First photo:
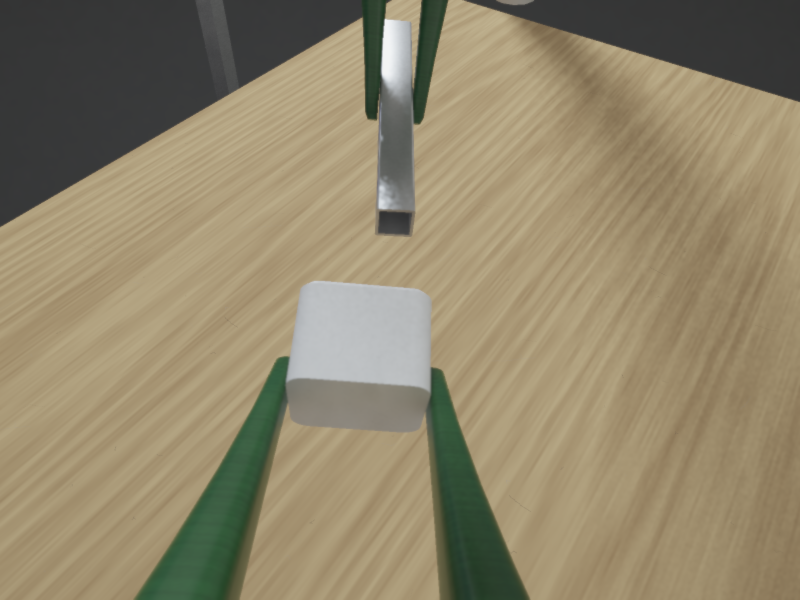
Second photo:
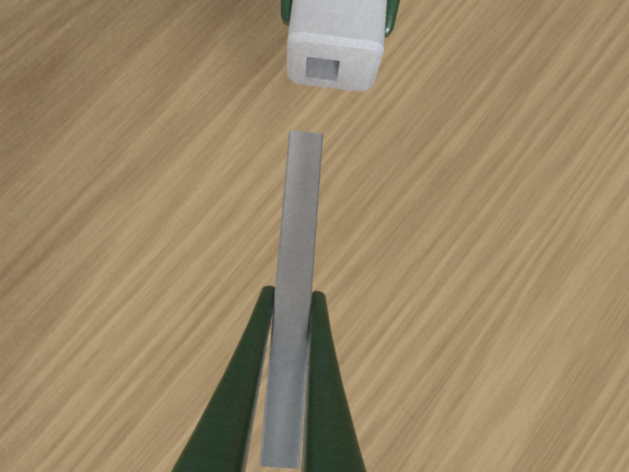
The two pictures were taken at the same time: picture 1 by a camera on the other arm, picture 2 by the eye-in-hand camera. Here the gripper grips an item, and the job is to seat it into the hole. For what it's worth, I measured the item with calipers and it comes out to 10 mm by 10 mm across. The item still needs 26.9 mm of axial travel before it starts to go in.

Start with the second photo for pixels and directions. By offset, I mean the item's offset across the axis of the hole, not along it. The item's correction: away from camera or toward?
Away from the camera.
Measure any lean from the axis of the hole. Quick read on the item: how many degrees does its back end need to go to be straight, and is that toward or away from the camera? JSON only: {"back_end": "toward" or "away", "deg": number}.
{"back_end": "toward", "deg": 3}
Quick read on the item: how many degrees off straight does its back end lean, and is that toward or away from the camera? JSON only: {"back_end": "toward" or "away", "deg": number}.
{"back_end": "away", "deg": 3}
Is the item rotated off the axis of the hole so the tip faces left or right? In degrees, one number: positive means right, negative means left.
-2
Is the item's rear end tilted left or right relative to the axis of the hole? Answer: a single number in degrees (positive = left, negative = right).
-2
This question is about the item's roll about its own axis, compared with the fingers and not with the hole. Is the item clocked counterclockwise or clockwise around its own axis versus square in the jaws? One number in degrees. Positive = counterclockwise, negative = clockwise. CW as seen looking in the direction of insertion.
-1
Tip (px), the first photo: [394, 223]
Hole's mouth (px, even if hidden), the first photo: [377, 314]
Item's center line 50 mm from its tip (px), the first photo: [395, 104]
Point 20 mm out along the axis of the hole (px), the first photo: [382, 248]
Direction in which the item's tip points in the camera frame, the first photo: [0.00, 0.80, -0.60]
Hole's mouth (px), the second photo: [322, 69]
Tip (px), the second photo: [305, 139]
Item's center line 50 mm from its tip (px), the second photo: [291, 306]
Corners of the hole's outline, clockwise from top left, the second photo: [306, 56], [340, 60], [336, 81], [305, 77]
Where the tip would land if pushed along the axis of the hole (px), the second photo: [314, 63]
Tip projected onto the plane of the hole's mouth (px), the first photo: [389, 310]
